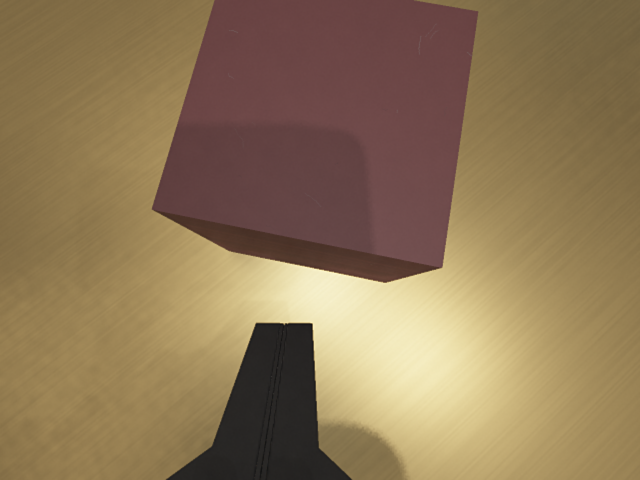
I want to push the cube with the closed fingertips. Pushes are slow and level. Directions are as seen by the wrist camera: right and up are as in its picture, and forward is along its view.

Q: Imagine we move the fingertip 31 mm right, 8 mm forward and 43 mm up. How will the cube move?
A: It slides, and turns counterclockwise by about 30° (seen from above).

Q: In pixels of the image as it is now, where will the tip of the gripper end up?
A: (387, 194)

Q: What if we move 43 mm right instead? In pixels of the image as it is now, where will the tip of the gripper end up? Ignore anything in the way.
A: (437, 341)

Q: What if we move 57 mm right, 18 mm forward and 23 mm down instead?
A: (458, 392)

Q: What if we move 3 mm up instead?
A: (285, 332)

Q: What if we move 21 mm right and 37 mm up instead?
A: (358, 211)

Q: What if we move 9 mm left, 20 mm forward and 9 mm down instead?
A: (263, 351)

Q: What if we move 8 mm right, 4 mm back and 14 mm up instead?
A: (311, 294)
